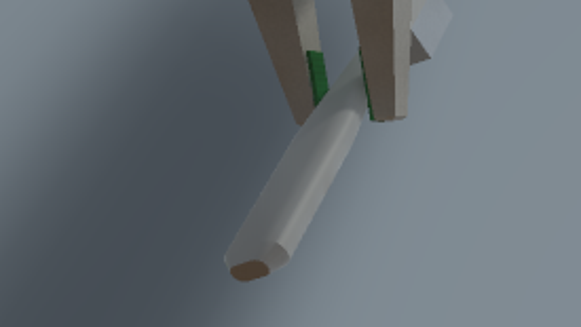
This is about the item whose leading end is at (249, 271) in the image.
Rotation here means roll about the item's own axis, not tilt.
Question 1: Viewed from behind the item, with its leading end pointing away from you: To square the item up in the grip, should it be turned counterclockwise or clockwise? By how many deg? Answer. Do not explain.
14° counterclockwise
